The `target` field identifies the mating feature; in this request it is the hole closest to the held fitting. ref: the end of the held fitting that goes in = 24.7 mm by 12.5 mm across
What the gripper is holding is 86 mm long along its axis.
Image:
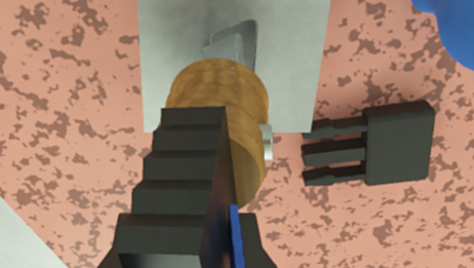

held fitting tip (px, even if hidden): (224, 69)
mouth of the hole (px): (232, 59)
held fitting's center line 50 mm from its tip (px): (203, 179)
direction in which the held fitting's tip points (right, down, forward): [0.16, -0.58, 0.80]
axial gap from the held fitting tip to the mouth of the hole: 1.4 mm

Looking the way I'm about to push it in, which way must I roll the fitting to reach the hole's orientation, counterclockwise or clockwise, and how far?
Clockwise, 8°.

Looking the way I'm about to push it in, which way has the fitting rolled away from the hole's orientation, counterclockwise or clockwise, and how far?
Counterclockwise, 8°.

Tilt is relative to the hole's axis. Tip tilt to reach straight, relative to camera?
2° away from the camera.

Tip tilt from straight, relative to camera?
2° toward the camera.

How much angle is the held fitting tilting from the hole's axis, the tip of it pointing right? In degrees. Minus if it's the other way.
10

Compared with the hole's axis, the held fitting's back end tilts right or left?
left

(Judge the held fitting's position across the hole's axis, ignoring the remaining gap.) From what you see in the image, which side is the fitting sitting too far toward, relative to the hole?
The left

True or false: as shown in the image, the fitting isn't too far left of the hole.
False

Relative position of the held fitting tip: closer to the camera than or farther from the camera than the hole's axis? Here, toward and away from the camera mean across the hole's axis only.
farther

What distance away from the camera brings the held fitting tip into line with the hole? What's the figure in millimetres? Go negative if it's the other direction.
-2.1
